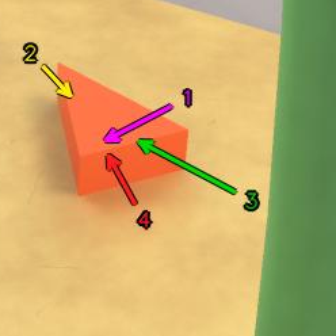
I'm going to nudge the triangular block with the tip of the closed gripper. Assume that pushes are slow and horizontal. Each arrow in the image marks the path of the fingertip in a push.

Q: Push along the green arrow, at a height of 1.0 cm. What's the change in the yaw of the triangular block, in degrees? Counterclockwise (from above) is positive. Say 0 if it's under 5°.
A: 11
